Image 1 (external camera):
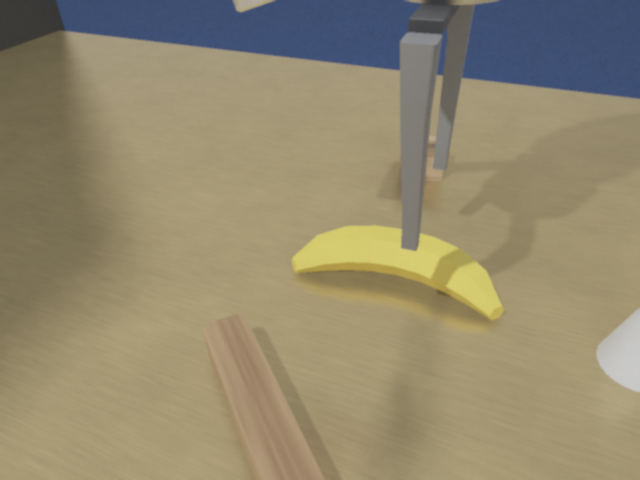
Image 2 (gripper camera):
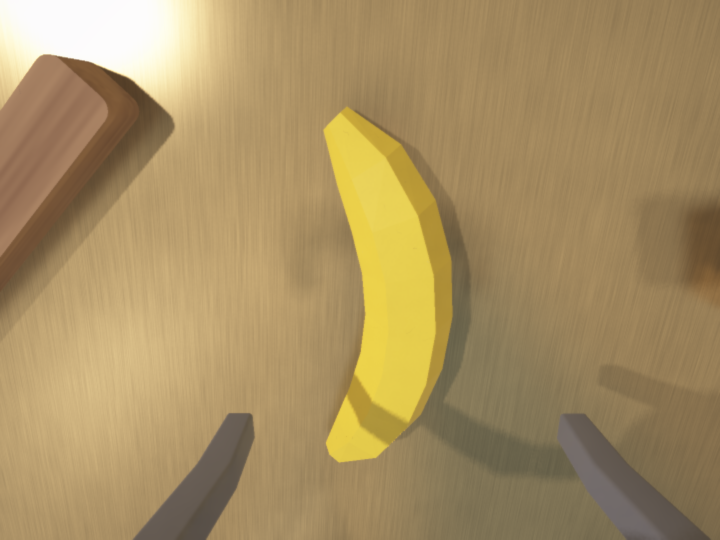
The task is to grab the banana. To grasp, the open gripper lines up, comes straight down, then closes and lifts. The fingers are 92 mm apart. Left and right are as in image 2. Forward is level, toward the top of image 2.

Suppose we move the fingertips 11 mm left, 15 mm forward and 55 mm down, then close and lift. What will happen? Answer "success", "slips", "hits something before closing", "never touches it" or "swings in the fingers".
success

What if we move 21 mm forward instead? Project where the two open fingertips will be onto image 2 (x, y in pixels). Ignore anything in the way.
(248, 365) and (568, 364)

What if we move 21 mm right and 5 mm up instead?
(321, 437) and (637, 438)

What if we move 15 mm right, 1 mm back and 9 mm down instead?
(306, 412) and (593, 413)

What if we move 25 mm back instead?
(259, 492) and (547, 494)
